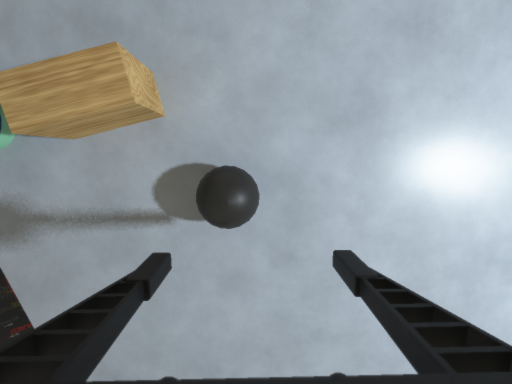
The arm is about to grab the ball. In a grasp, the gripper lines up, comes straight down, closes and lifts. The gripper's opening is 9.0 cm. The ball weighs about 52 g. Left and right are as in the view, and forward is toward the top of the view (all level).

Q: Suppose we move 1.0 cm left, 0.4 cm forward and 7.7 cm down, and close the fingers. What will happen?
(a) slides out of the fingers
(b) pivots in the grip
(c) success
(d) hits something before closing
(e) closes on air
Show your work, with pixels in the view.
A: Open fingertips: (188, 219) and (293, 218)
Their height above the table: 3.5 cm
Way in: clear.
The fingers overlap it by 1.5 cm from their tips.
They meet a corner or a slope.
That's too steep for friction to hold.
Answer: a

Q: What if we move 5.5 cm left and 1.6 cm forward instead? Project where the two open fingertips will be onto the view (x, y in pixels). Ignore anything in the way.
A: (69, 233) and (234, 230)

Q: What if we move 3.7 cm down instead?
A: (187, 239) and (316, 237)
